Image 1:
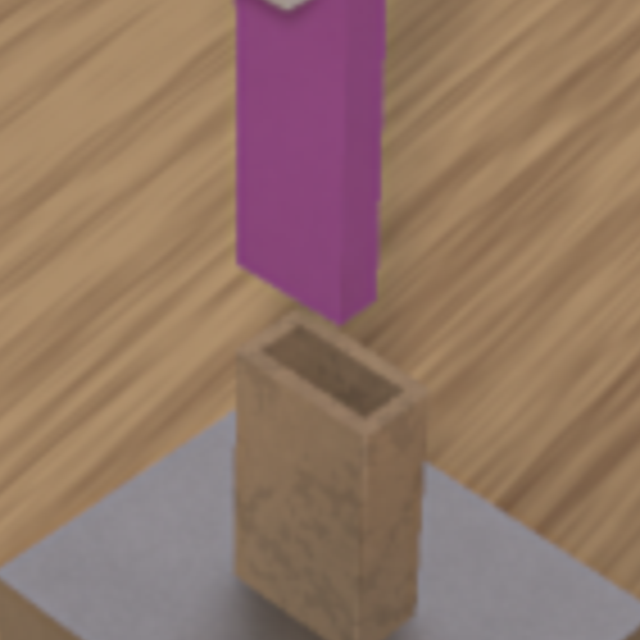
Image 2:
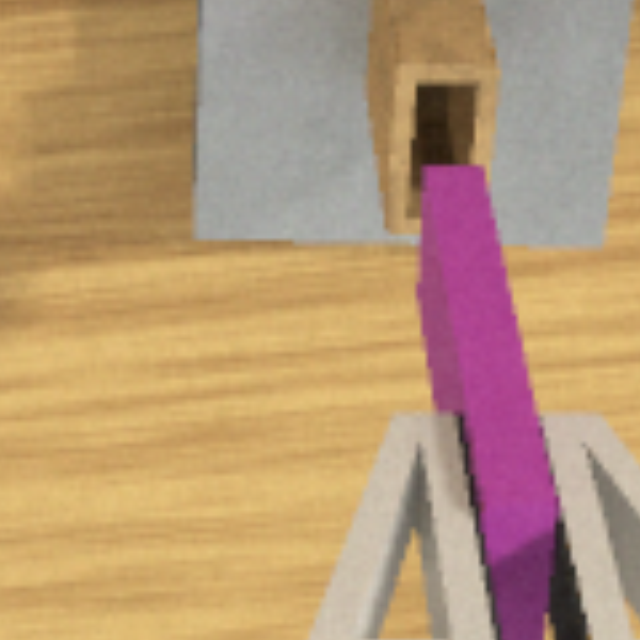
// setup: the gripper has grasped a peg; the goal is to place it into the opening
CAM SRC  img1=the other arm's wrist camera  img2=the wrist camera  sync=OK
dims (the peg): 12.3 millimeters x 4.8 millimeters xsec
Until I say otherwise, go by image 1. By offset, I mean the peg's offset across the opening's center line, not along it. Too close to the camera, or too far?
Too far.

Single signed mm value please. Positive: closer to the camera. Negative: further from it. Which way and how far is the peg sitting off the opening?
-2.1

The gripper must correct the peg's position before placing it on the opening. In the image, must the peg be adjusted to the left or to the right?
To the right

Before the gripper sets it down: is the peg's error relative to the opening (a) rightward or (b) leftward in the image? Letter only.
b

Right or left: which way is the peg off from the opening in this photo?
It's off to the left.
